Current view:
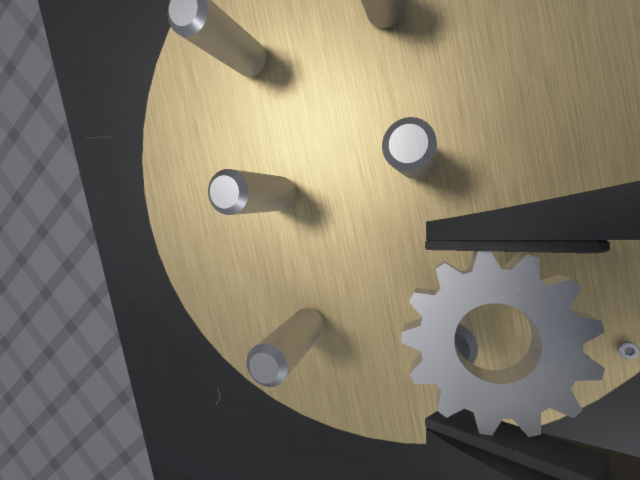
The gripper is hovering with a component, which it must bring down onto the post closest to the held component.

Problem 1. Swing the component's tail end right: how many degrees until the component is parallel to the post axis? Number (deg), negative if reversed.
-1
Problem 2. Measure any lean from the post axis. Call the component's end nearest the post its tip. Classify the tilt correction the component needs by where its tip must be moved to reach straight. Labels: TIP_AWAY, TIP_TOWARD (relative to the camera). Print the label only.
TIP_TOWARD
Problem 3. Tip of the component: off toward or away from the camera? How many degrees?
Away, 6°
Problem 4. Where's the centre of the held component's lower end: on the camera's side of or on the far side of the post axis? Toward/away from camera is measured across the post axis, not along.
camera's side
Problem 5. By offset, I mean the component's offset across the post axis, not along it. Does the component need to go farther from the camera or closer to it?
Farther from the camera, by 7.1 mm.
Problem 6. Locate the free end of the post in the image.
(450, 350)
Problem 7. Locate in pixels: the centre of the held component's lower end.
(490, 333)
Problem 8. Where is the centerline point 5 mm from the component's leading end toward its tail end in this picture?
(494, 339)
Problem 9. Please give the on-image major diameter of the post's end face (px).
40
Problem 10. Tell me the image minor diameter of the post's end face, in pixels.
35
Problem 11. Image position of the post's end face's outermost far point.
(454, 368)
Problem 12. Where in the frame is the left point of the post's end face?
(431, 352)
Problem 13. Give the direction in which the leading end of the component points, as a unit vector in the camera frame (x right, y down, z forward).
[0.29, 0.00, 0.96]
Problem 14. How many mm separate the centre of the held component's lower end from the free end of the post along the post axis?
11.4 mm
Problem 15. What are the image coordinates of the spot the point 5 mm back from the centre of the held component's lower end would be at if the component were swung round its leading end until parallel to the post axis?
(494, 341)
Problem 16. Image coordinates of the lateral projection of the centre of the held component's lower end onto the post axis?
(451, 369)
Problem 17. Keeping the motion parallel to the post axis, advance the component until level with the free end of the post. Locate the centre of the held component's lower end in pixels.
(484, 317)
